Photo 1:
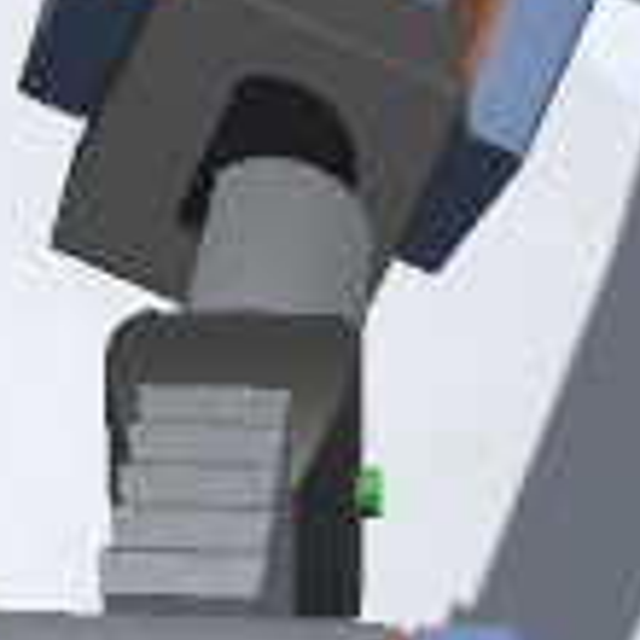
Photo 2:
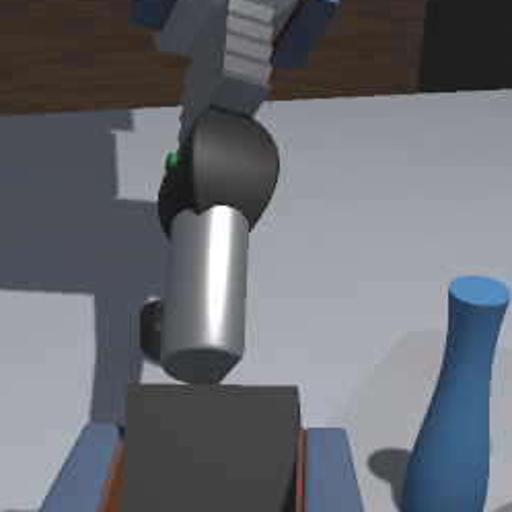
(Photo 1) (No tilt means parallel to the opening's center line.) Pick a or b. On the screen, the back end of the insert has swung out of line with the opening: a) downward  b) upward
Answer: a
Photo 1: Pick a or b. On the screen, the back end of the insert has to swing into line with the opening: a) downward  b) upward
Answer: b
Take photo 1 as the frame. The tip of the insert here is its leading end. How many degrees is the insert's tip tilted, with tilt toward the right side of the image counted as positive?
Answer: 4°
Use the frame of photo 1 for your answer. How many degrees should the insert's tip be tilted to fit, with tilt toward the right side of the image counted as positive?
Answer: -4°
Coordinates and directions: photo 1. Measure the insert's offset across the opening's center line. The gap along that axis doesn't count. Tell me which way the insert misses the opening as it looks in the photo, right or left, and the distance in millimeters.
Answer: Right, 1.1 millimeters
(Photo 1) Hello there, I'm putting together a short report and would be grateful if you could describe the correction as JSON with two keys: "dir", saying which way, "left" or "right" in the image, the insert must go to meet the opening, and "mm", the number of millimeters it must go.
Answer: {"dir": "left", "mm": 1.1}
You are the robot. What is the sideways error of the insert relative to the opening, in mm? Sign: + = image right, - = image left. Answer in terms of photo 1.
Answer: +1.1 mm
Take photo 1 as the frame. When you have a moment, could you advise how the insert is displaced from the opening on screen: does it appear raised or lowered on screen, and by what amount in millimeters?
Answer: Lowered, 3.5 mm
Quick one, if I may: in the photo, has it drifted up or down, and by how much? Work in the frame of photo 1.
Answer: Down, 3.5 mm
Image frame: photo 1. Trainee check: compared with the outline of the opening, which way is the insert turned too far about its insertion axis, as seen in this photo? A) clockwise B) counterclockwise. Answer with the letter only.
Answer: B
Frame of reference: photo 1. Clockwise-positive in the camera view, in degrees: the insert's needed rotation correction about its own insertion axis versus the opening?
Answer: 25°
